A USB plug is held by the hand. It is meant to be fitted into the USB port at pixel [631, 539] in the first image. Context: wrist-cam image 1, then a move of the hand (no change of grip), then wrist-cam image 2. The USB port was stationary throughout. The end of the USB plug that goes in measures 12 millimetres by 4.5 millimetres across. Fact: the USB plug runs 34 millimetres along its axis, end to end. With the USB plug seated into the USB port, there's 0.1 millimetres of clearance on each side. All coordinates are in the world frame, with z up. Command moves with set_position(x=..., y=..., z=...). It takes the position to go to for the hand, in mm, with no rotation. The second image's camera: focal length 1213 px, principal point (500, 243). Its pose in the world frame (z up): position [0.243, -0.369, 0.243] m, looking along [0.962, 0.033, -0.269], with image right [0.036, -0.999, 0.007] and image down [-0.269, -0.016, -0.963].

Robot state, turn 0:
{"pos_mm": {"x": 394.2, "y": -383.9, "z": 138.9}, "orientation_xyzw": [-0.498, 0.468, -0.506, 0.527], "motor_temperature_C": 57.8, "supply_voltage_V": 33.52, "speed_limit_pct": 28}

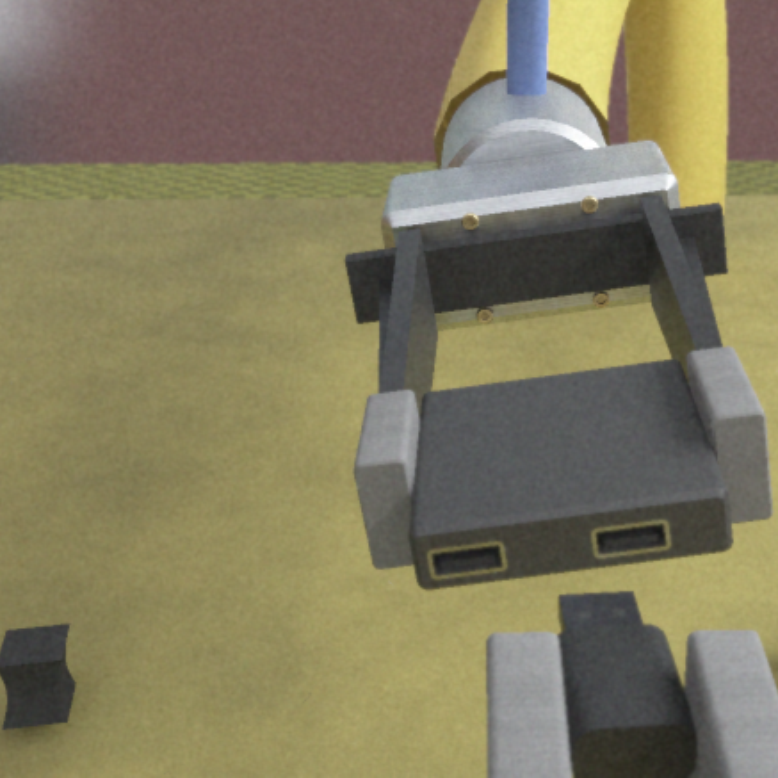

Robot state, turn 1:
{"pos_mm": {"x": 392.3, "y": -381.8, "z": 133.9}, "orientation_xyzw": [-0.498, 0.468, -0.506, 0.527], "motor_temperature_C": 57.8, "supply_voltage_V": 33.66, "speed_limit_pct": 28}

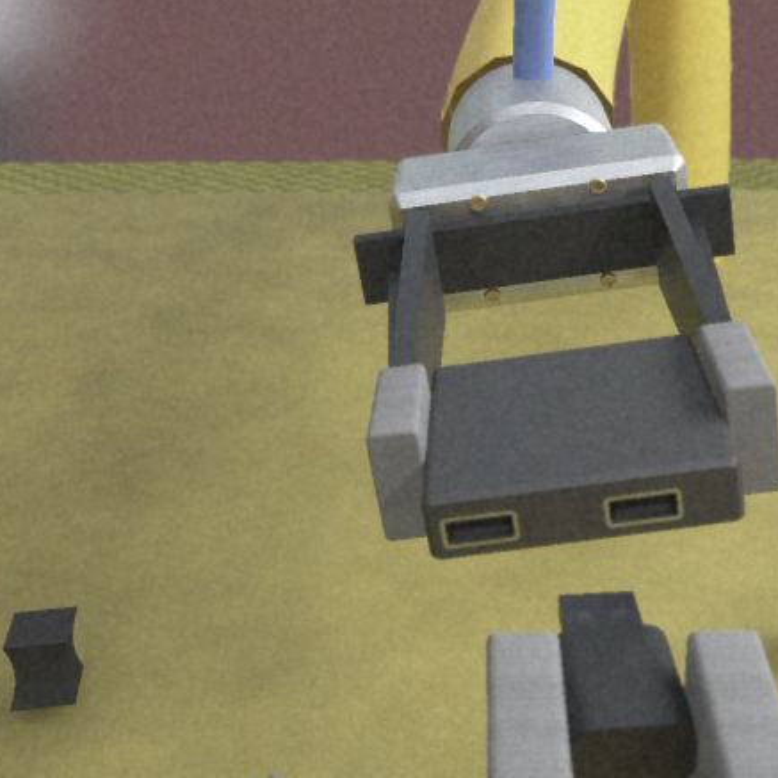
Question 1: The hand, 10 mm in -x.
set_position(x=382.3, y=-381.8, z=133.9)
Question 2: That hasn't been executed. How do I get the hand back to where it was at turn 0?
set_position(x=394.2, y=-383.9, z=138.9)
